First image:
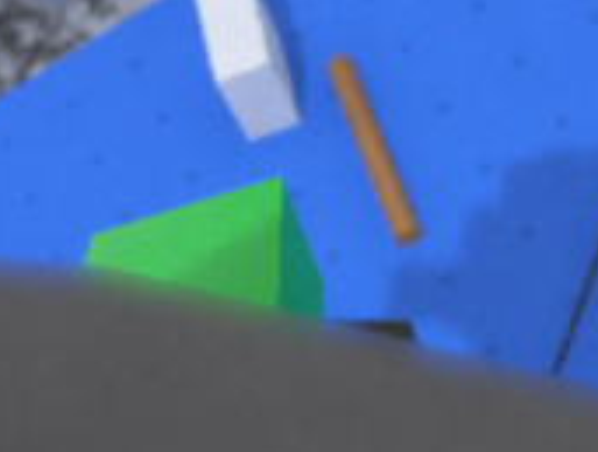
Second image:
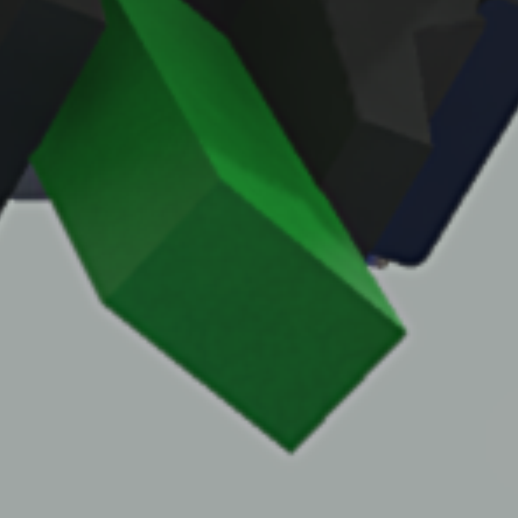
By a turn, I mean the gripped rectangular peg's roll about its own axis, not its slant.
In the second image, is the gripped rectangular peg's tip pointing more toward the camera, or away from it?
Toward

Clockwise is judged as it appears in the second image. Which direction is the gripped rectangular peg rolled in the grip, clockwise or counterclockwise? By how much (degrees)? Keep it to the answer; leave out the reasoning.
18° clockwise
